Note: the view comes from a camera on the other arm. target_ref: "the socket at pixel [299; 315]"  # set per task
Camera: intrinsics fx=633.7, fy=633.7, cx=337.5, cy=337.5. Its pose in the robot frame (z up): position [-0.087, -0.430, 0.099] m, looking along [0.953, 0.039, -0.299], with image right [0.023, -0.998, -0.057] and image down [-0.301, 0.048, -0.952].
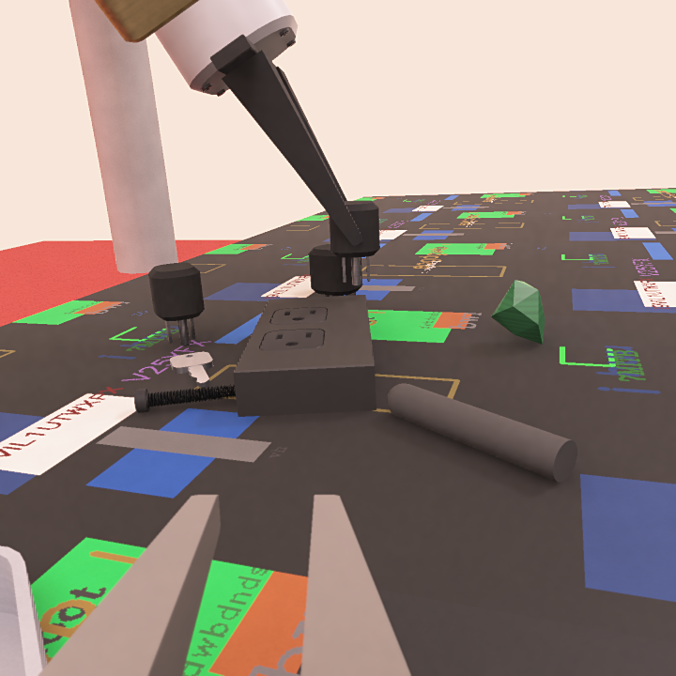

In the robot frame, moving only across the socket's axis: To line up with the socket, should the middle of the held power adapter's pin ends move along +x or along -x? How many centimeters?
-x, 2.6 cm
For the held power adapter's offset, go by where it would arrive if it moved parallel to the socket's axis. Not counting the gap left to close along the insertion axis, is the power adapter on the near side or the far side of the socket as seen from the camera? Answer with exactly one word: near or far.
far
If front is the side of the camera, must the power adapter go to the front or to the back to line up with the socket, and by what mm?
To the front, 24 mm.
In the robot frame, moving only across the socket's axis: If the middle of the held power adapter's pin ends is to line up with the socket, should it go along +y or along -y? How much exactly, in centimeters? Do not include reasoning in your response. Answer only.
+y, 2.9 cm
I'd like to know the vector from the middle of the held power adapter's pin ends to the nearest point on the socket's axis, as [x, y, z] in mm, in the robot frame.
[-26.0, 28.6, 0.0]
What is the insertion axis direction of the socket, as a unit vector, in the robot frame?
[0.00, 0.00, -1.00]
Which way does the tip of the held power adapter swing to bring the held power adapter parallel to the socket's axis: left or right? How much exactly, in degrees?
0°
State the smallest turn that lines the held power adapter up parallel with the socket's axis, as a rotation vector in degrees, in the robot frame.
[0, -1, 0]
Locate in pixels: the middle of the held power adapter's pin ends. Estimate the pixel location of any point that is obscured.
(356, 282)
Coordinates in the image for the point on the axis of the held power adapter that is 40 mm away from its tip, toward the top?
(353, 204)
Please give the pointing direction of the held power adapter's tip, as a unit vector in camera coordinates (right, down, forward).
[0.05, 0.96, 0.29]
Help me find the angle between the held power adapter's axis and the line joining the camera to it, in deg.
78°
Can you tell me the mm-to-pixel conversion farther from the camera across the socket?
0.5
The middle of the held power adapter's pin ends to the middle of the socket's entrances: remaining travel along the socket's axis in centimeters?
0.9 cm
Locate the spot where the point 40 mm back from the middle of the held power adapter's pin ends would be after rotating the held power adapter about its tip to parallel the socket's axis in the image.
(352, 205)
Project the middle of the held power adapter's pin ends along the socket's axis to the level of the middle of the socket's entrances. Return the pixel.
(357, 299)
